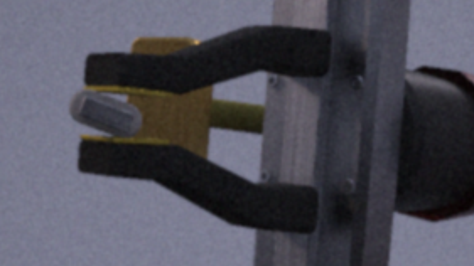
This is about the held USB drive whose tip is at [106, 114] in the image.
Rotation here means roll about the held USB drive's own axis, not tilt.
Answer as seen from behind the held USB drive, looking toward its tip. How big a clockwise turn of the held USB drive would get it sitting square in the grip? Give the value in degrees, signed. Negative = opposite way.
17

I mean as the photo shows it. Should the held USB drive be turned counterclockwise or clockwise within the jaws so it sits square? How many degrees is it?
17° counterclockwise

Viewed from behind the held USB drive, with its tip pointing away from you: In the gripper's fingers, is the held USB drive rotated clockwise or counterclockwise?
counterclockwise

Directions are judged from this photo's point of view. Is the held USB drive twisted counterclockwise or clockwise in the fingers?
clockwise

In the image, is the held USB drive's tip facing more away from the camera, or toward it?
toward
